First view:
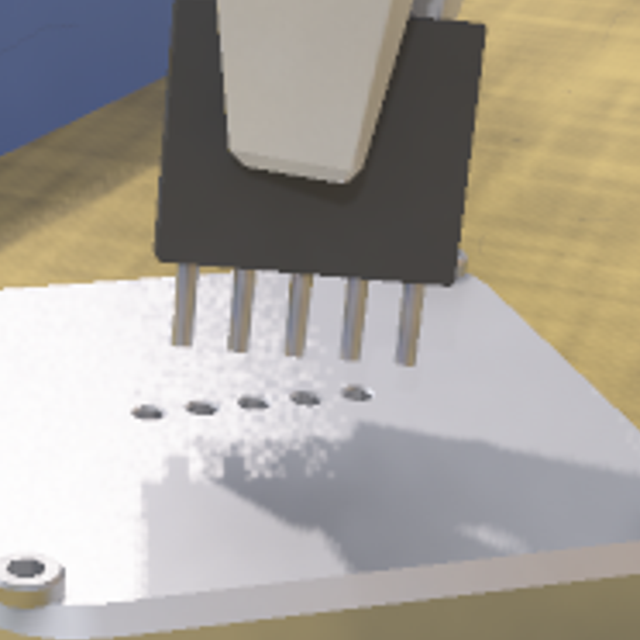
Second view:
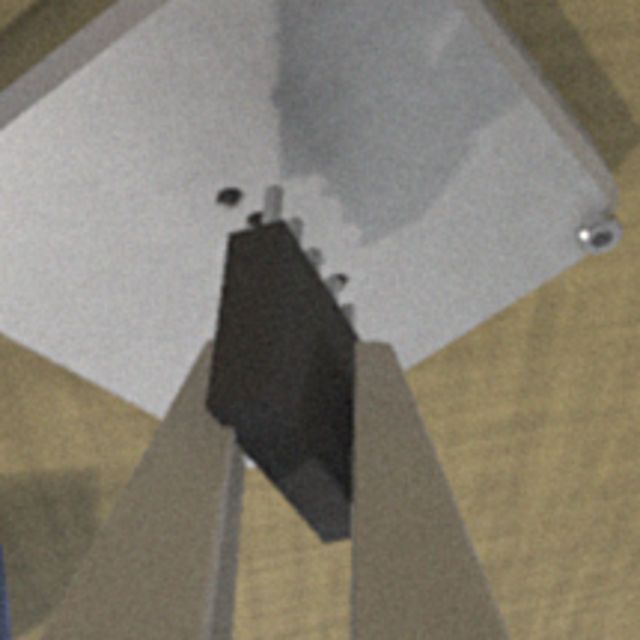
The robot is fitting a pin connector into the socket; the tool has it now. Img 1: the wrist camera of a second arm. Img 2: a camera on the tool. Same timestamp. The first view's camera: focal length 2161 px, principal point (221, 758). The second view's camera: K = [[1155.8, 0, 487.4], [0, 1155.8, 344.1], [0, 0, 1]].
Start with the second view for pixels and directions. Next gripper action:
Swing the pin connector's back end 14 degrees right, pivoting on its leading end. Twist it 14 degrees counterclockwise, as seen from its back end. Shift the pin connector 2.6 mm left and 3.7 mm to the far side. Then push it straight in.
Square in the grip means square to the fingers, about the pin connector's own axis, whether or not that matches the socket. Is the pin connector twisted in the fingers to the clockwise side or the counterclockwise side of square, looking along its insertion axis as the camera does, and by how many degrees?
the counterclockwise side, 23 degrees
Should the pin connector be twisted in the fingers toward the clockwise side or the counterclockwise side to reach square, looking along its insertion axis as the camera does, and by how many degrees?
the clockwise side, 23 degrees
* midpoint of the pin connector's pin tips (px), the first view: (293, 355)
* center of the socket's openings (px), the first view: (254, 402)
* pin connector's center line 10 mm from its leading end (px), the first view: (305, 241)
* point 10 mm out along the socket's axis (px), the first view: (260, 300)
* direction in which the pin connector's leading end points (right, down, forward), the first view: [-0.09, 0.94, 0.34]
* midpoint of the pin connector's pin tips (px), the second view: (313, 253)
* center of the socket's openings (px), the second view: (287, 243)
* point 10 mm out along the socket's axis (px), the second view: (303, 305)
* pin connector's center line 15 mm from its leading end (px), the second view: (306, 359)
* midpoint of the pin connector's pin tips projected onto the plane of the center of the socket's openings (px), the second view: (302, 215)
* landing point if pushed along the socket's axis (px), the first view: (289, 419)
